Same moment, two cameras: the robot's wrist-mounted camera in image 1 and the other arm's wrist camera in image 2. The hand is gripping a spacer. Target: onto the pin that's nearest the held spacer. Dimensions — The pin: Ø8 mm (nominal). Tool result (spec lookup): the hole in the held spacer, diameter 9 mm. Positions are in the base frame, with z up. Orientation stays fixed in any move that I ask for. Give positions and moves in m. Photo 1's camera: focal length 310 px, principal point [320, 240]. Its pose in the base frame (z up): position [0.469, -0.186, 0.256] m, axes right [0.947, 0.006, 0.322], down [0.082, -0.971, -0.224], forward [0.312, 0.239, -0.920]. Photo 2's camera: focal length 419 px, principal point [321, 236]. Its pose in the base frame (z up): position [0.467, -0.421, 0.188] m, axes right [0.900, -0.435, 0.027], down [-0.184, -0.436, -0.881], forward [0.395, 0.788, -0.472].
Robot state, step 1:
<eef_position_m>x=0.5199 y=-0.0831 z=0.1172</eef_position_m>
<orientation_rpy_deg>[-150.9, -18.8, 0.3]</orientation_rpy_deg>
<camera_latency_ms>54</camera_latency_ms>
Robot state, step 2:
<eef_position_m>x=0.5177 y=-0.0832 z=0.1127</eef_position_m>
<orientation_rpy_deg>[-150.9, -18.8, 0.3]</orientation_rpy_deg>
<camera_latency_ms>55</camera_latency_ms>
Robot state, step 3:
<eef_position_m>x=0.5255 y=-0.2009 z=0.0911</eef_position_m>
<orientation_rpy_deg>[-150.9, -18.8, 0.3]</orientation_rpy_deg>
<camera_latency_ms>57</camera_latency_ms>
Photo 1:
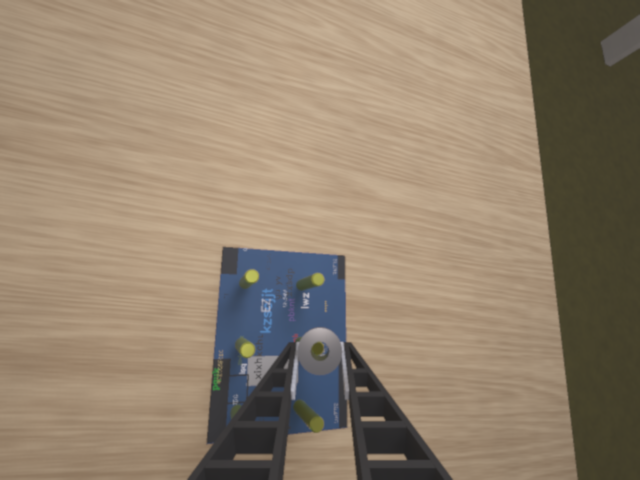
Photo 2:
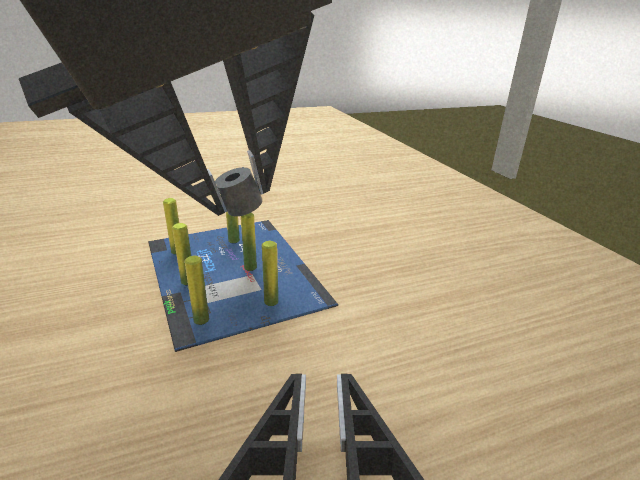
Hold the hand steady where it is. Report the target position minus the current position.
x=0.0000 y=0.0000 z=0.0000

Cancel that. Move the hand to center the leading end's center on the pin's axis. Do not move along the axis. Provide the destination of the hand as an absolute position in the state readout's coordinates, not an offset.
x=0.5261 y=-0.2019 z=0.0911
